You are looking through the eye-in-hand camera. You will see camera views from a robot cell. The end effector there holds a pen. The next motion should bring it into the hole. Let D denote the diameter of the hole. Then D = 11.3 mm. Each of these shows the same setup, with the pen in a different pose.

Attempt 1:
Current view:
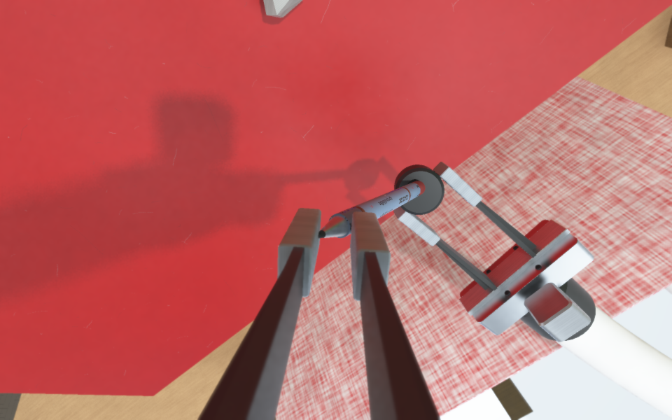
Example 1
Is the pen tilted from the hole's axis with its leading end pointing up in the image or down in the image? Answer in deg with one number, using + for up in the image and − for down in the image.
-1
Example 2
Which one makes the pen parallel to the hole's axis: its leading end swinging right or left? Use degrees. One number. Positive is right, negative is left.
-22
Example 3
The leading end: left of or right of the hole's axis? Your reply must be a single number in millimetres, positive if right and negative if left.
2
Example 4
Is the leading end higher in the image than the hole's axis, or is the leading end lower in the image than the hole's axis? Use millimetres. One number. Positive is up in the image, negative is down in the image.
0
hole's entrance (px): (414, 186)

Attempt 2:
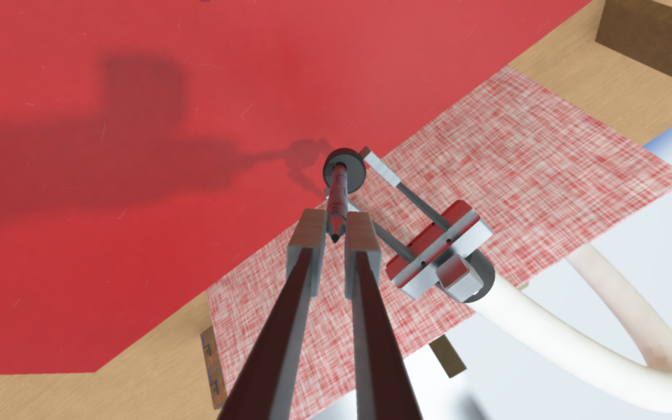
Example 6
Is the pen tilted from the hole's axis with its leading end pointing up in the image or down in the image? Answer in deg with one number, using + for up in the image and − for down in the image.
0
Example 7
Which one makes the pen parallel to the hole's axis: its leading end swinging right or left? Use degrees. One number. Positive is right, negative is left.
0
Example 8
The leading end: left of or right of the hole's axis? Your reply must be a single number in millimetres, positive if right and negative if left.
0
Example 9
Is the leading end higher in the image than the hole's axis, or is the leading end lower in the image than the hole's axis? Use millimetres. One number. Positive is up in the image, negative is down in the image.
0
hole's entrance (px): (339, 168)

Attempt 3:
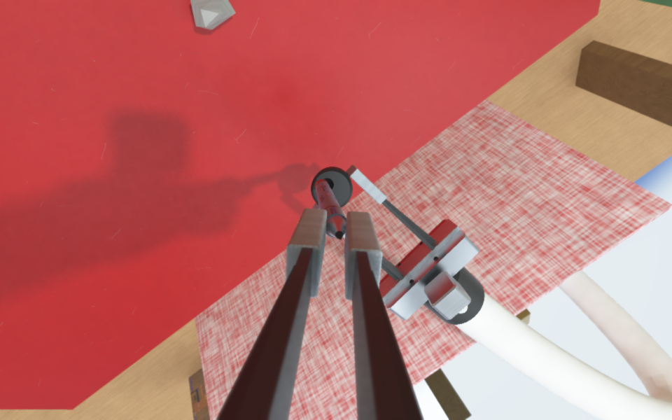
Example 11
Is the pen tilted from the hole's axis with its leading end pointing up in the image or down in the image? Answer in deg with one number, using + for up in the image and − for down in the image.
1
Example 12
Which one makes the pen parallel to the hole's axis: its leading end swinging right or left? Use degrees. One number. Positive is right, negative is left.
6
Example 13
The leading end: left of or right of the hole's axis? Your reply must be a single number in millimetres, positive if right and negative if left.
-3
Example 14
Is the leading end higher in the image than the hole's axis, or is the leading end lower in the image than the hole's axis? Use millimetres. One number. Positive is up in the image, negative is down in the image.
2
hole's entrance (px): (327, 184)

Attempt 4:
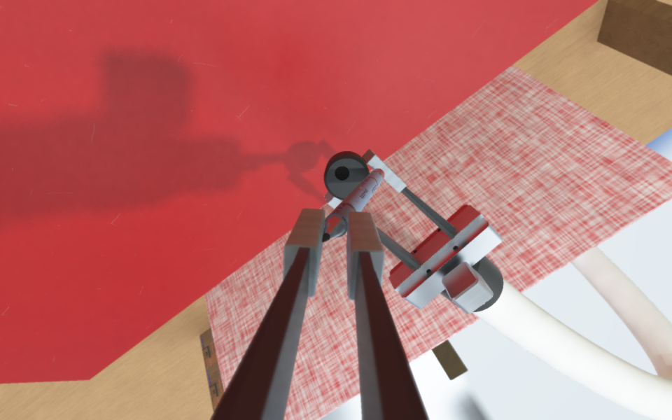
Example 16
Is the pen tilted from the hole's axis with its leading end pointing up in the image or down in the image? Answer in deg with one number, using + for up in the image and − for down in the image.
-1
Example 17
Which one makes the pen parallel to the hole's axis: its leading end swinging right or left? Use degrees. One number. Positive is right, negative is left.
-14
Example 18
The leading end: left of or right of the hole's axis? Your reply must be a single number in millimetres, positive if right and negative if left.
27
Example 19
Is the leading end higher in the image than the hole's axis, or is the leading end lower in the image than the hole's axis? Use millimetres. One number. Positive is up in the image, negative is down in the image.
-1
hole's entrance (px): (342, 173)

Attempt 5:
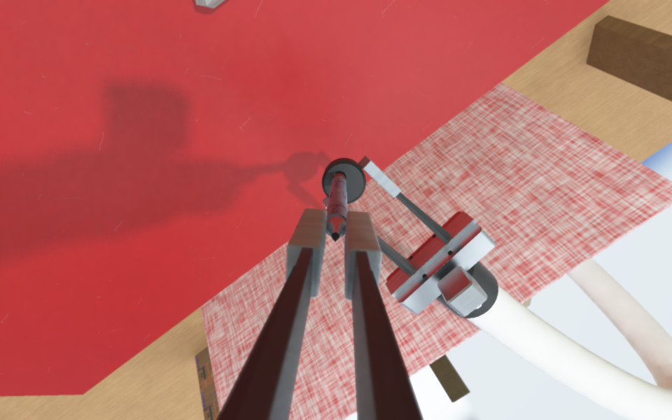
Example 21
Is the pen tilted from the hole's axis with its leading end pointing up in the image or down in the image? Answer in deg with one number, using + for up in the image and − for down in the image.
0
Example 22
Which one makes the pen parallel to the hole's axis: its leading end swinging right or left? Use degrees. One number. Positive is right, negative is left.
0
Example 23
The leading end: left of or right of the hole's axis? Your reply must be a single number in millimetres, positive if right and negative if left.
0
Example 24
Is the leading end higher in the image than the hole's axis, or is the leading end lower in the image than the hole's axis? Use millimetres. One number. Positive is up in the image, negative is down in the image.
0
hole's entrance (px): (339, 177)

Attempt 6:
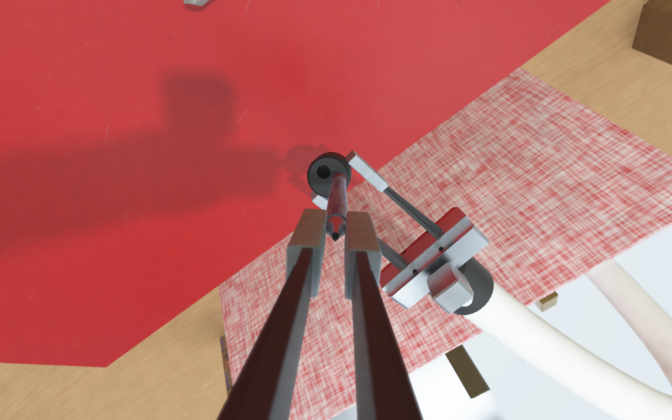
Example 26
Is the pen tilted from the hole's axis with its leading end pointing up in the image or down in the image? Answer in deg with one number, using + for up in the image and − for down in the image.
-2
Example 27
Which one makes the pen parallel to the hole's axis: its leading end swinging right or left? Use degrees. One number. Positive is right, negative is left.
5
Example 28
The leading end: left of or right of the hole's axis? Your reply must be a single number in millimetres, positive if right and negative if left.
14
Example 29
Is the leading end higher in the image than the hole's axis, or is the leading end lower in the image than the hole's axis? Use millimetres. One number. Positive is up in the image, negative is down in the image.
-4
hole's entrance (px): (323, 172)

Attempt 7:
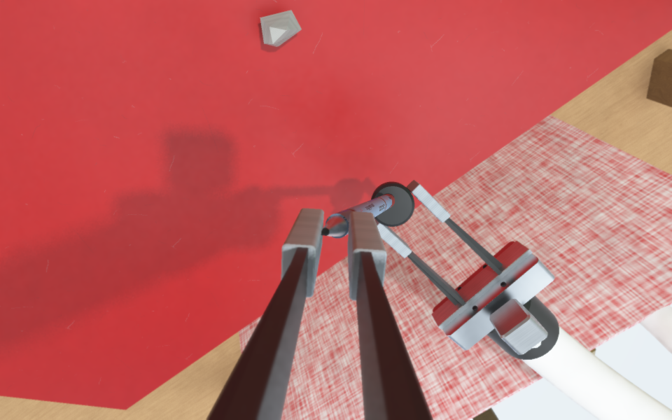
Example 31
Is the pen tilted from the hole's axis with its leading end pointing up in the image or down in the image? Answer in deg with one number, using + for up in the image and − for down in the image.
-1
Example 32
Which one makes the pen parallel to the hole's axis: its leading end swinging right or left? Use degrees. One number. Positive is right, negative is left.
-11
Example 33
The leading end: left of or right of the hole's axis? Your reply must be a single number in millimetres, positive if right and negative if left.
0
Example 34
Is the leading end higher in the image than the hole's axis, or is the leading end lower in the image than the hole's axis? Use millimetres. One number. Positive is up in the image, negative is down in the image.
2
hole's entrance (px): (387, 200)
